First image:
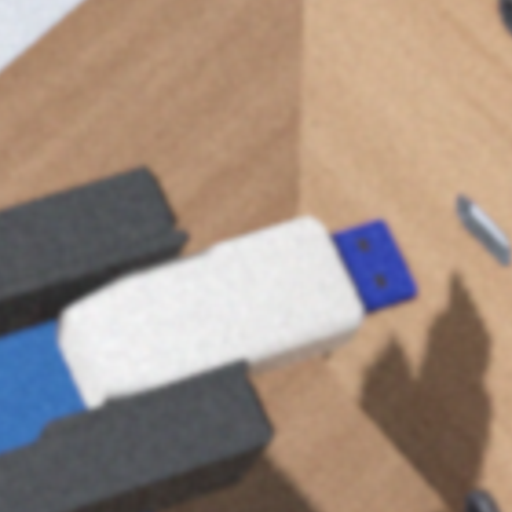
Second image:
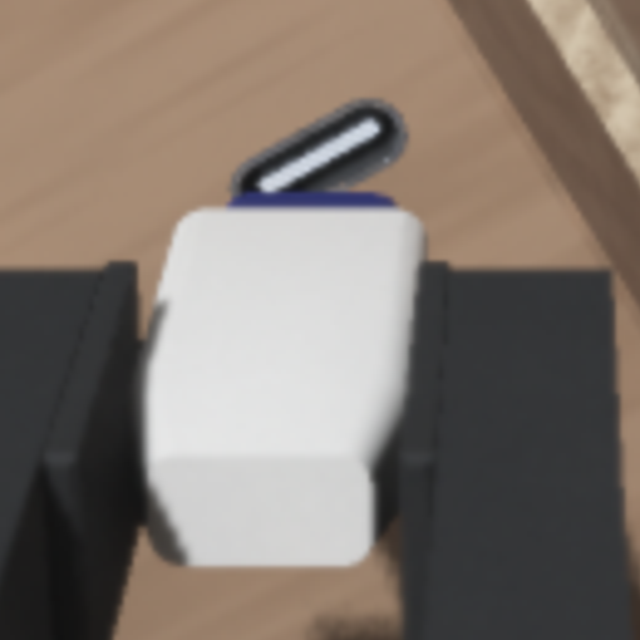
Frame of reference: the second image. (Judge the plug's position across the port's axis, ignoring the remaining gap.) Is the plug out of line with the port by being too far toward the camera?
Yes
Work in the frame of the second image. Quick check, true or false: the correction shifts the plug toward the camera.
False
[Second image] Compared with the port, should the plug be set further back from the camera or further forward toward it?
Further back
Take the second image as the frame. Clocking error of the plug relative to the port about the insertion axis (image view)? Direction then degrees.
CW 30 deg
